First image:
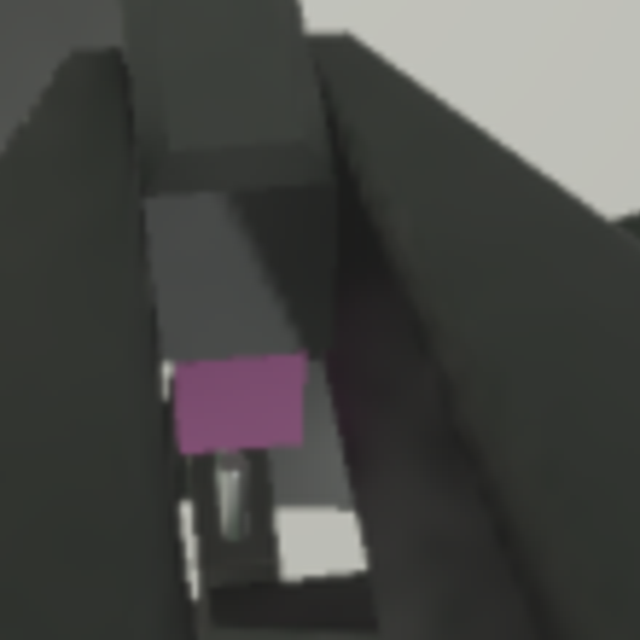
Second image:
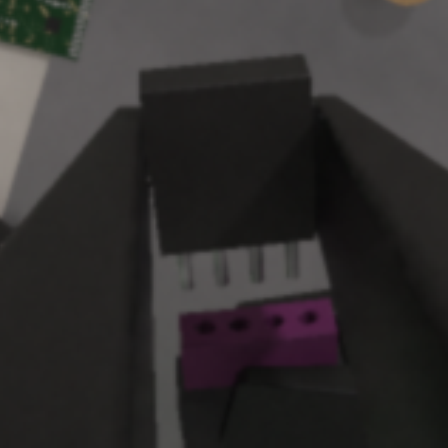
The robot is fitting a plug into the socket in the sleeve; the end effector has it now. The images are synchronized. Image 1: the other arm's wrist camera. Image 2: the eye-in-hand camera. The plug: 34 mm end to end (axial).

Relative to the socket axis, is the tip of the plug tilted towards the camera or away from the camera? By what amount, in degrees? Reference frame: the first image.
0 deg
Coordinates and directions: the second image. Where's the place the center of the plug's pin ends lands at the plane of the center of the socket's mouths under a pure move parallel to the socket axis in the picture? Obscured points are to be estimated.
(243, 323)
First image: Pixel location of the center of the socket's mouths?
(223, 322)
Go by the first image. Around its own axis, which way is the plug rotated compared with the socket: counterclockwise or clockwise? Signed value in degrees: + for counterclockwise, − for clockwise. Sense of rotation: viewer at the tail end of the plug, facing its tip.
1
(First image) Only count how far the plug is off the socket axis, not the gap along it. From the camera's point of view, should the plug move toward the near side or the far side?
Toward the near side.
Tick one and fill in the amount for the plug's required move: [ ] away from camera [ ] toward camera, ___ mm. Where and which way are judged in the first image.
Toward camera, 2 mm
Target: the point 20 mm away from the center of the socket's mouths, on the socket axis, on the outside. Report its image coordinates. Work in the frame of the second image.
(248, 214)
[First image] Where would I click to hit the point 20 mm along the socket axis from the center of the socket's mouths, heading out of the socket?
(227, 499)
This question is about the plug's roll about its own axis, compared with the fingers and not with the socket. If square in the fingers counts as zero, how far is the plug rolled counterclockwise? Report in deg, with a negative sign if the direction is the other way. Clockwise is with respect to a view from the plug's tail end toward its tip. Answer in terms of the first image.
0
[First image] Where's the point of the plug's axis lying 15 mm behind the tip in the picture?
(230, 504)
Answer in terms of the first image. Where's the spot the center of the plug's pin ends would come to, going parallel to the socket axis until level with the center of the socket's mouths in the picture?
(221, 302)
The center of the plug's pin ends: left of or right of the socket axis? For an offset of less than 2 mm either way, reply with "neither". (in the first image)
neither
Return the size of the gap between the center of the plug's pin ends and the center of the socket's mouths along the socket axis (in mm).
8
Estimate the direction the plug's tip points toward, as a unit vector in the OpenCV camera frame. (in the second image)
[0.08, 0.90, 0.43]
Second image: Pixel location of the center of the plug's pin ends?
(240, 281)
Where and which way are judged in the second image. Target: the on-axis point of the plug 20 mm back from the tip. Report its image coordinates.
(230, 167)
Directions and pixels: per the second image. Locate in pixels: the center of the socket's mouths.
(256, 321)
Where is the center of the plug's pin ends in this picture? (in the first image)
(222, 380)
